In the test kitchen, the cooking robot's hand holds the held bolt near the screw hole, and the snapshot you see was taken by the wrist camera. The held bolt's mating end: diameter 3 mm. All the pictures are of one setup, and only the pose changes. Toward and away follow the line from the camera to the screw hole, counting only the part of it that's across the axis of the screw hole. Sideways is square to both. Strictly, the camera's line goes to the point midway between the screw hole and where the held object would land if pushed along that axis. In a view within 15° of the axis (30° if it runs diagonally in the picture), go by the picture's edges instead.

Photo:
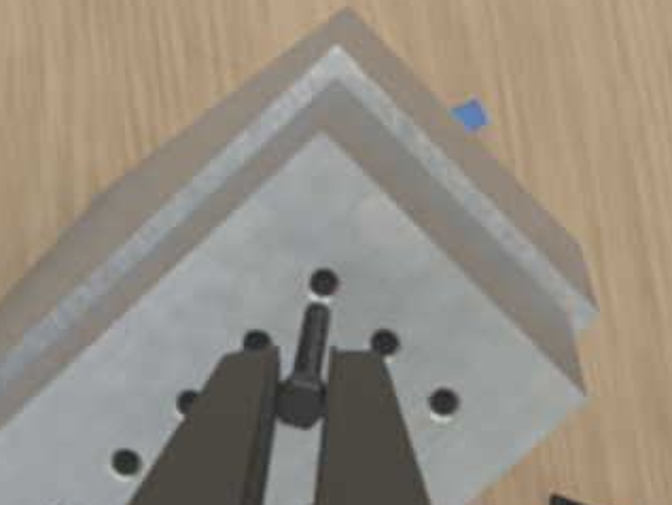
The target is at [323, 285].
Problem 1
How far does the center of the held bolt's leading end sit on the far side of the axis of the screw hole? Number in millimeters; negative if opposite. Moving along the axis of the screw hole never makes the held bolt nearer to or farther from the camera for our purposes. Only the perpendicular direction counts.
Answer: 0.0
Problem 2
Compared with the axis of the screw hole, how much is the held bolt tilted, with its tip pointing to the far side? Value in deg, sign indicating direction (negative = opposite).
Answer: 0
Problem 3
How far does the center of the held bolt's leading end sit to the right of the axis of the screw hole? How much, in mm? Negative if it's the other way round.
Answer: 0.0
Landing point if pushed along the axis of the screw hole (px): [323, 285]
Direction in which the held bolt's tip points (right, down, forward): [0.00, -0.23, 0.97]

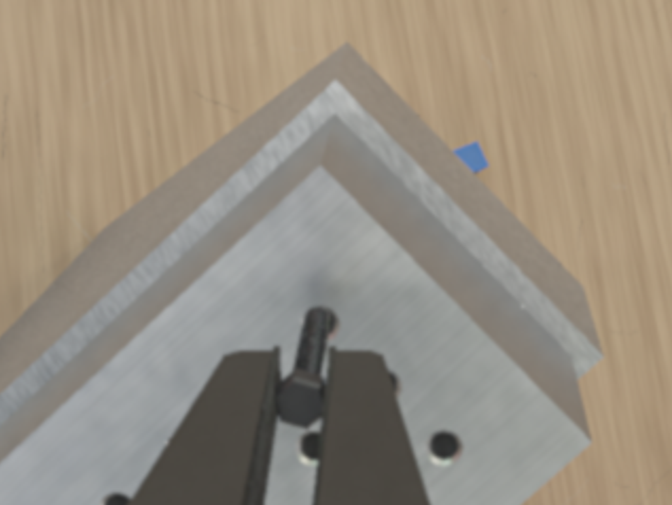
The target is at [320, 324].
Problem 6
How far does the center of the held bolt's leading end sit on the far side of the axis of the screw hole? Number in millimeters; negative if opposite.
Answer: -2.1
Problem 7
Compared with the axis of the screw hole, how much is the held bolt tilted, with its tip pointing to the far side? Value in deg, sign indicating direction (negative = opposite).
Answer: 0
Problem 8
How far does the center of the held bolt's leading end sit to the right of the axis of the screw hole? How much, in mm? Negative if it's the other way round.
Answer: -0.4
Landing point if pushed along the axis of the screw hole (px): [320, 305]
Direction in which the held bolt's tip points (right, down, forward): [0.00, -0.20, 0.98]

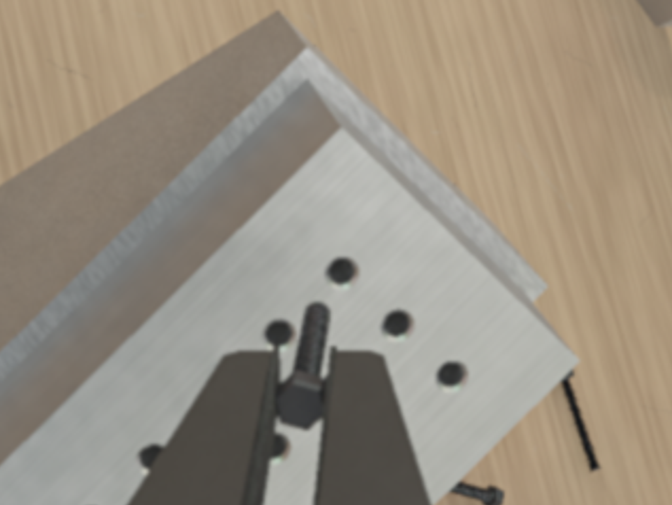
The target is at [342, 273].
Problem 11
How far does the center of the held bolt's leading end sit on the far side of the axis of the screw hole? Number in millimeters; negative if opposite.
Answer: -5.1
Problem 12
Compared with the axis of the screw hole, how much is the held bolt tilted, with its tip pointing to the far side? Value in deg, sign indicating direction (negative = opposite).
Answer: 5
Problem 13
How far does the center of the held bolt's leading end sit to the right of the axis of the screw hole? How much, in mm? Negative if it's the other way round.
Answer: -4.5
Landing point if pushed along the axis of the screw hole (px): [291, 254]
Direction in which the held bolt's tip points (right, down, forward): [0.00, -0.23, 0.97]

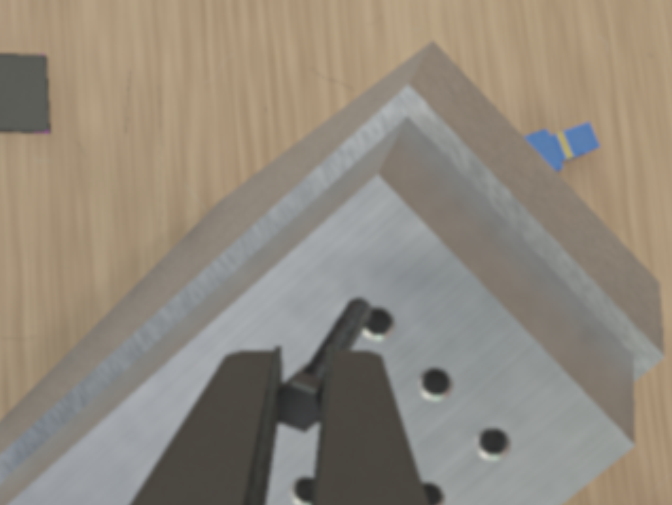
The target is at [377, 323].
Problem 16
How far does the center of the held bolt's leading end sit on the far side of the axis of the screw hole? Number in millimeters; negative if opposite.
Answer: -6.5
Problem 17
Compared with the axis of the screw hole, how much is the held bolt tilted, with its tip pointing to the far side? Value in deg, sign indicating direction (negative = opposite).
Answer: -3
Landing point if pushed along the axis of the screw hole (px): [377, 266]
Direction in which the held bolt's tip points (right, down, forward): [0.19, -0.26, 0.95]

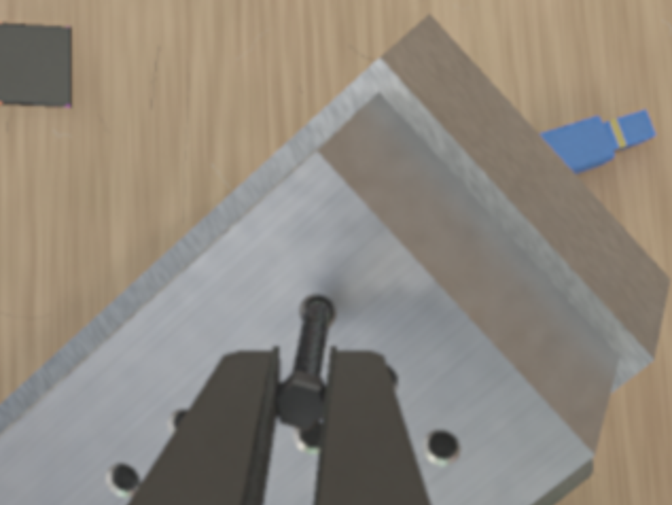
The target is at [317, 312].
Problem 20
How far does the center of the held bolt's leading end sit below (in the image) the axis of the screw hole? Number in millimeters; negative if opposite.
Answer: -0.1
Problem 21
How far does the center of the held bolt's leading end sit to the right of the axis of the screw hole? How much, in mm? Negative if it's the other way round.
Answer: 0.1
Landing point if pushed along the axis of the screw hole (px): [318, 312]
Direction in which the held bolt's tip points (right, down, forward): [0.00, -0.23, 0.97]
